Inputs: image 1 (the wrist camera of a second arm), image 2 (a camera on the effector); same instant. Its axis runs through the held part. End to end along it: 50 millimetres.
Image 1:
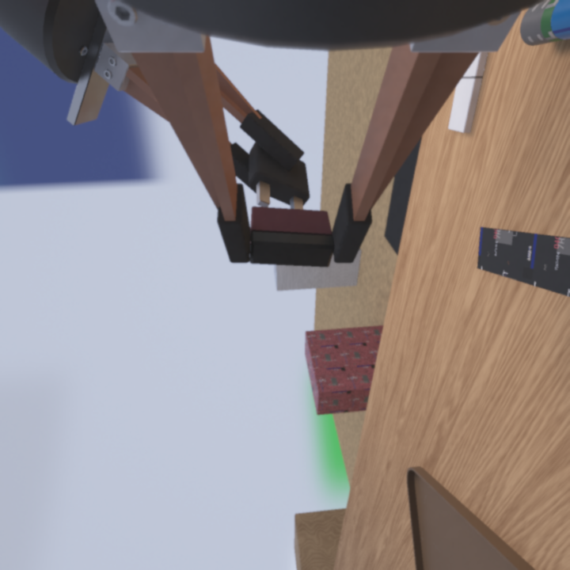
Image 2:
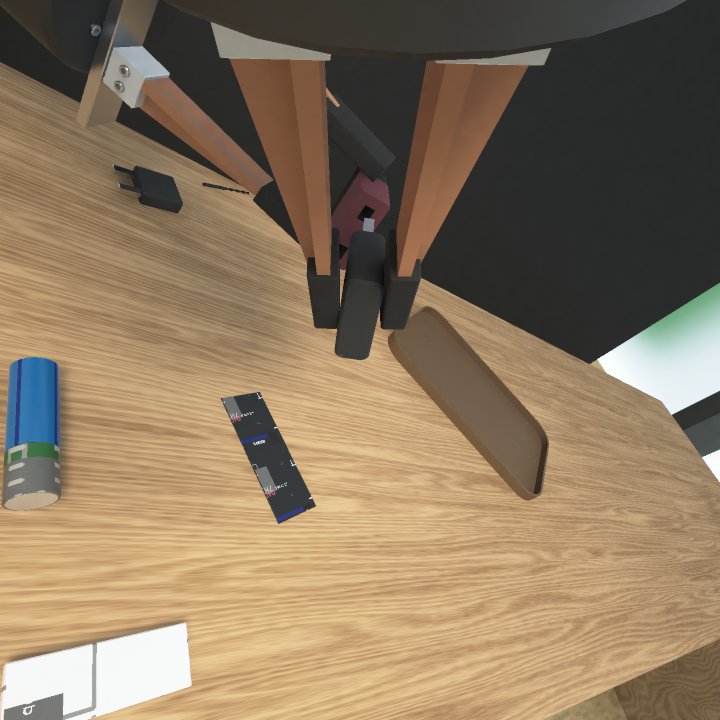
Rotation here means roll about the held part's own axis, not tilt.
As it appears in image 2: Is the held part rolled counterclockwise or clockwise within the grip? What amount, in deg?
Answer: 6.7° clockwise
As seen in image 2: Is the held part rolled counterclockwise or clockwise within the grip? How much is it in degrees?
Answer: 6.7° clockwise
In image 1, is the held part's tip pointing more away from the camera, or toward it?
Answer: toward
